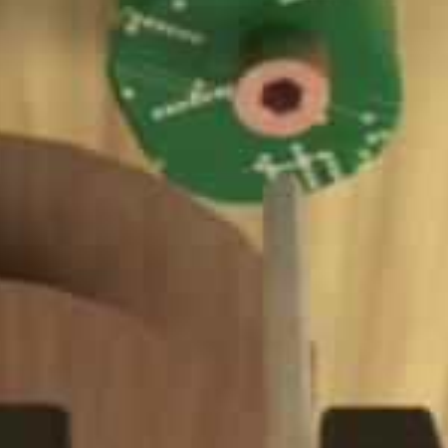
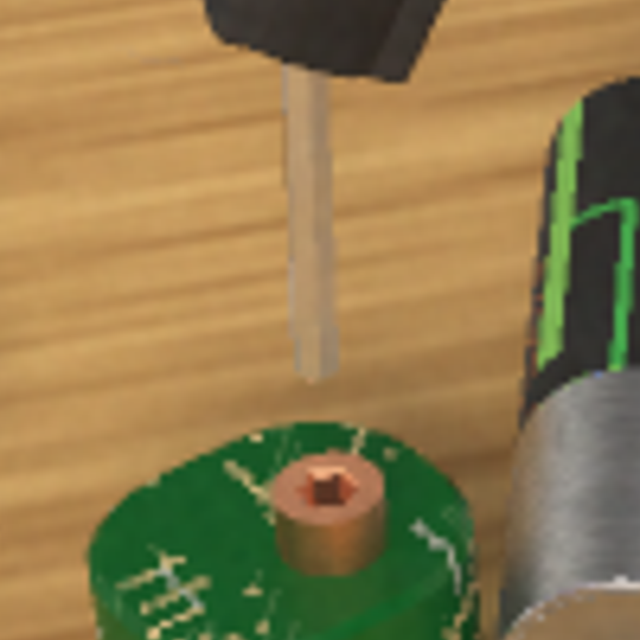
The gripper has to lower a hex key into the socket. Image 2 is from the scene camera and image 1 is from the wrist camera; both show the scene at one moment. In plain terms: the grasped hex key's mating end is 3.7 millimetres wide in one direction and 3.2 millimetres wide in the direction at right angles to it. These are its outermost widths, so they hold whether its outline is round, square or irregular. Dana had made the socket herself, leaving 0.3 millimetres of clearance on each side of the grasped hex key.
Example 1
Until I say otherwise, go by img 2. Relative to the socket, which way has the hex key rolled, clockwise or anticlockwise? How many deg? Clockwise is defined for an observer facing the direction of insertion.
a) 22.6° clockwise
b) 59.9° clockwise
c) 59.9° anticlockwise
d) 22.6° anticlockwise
a

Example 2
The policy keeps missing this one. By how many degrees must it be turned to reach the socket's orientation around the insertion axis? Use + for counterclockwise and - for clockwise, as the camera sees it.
22.6°

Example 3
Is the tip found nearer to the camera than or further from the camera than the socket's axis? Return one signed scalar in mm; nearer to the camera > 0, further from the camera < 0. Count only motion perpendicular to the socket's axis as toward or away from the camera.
0

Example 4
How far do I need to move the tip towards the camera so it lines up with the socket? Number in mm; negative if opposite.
0

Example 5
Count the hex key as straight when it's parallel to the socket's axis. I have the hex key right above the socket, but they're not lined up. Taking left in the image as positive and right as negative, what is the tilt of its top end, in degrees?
-2.5°
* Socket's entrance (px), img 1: [281, 98]
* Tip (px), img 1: [283, 187]
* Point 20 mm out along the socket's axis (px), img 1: [285, 254]
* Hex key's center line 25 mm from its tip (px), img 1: [289, 393]
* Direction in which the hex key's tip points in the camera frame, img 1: [0.04, -0.81, 0.59]
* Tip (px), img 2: [316, 369]
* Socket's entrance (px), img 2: [327, 487]
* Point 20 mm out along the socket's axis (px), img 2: [307, 282]
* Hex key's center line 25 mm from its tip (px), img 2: [305, 98]
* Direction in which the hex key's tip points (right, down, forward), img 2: [-0.05, 0.83, 0.55]
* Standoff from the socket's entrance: 12 mm
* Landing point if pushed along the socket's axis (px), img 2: [328, 487]
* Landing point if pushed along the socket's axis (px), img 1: [281, 98]
